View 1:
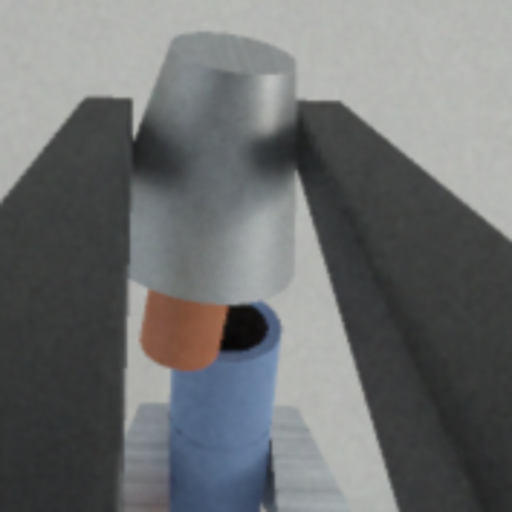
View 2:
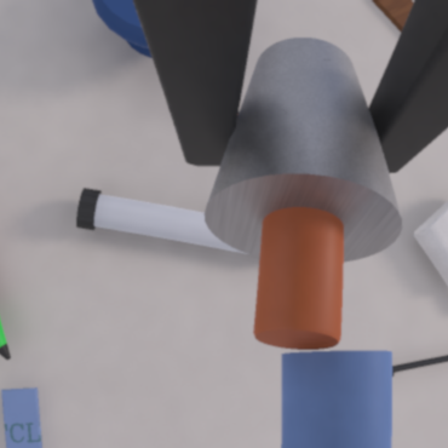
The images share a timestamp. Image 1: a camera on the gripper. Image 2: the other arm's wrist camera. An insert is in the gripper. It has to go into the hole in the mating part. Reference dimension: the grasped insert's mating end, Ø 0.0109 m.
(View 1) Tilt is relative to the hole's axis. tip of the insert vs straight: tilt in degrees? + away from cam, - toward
-9°
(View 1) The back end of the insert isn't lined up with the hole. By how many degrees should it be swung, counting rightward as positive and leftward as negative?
-6°
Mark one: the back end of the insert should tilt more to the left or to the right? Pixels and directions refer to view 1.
left
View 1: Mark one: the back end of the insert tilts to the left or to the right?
right
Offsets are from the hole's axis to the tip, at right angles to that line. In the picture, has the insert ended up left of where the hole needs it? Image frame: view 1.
Yes
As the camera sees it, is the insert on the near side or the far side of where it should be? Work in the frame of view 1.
the near side
